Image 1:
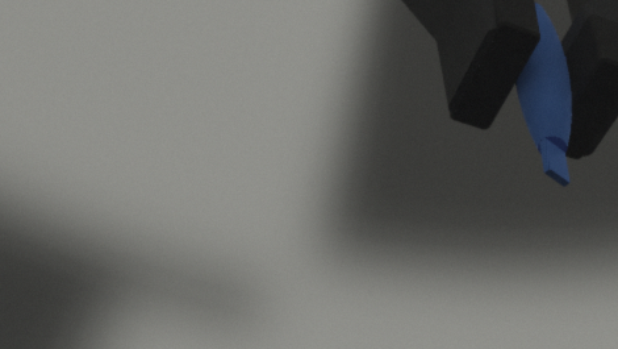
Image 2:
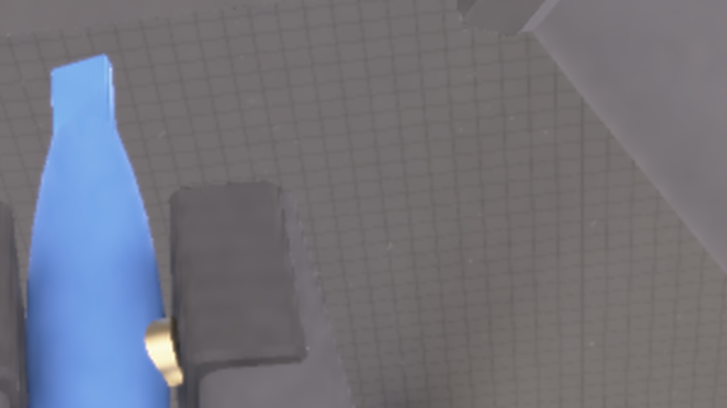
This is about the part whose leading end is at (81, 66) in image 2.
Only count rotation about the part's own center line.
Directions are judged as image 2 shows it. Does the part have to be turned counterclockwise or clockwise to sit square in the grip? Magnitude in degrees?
18° clockwise

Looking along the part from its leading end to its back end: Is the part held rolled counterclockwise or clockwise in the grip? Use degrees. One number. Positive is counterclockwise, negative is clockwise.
-18

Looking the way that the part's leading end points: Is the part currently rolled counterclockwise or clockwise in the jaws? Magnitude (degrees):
18° counterclockwise
